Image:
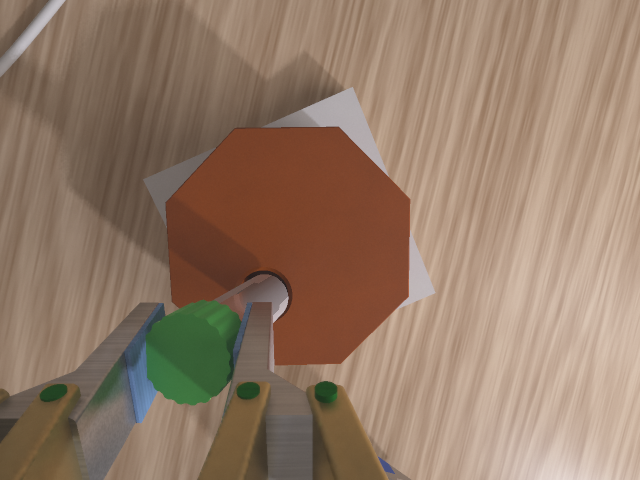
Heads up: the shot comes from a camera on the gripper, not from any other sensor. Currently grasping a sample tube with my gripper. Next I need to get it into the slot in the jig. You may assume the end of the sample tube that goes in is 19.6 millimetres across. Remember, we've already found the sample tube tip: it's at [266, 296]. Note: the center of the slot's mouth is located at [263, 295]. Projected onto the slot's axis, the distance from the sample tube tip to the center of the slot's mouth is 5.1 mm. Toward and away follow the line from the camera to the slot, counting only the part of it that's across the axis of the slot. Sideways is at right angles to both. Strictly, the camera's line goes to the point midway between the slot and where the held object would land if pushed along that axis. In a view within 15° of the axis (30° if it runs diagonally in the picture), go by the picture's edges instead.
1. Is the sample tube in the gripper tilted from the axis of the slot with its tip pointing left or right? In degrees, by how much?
right, 11 deg

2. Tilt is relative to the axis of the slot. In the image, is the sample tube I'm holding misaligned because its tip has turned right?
Yes

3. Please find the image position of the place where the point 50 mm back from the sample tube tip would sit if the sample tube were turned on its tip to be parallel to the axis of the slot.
[249, 341]

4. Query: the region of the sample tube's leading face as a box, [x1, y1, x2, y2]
[246, 276, 286, 316]

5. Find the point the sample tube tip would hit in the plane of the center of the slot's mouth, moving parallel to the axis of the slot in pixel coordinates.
[267, 293]

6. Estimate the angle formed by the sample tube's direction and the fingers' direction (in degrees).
18 deg

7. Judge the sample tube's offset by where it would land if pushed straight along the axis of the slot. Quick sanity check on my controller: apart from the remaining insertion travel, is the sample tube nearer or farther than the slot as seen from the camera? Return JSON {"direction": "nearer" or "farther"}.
{"direction": "nearer"}

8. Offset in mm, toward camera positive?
1.6 mm

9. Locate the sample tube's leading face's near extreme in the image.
[273, 277]

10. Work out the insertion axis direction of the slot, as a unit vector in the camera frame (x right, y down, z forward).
[-0.03, -0.13, 0.99]

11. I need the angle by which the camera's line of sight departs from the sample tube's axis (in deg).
21 deg

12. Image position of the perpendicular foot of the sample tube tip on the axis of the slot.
[261, 298]

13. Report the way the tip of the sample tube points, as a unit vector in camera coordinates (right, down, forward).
[0.16, -0.09, 0.98]

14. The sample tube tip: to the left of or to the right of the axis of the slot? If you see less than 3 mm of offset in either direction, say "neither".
neither

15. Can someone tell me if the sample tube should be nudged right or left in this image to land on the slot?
It should be nudged left.

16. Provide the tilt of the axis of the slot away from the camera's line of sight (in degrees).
17 deg

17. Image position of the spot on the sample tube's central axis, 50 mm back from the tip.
[218, 334]
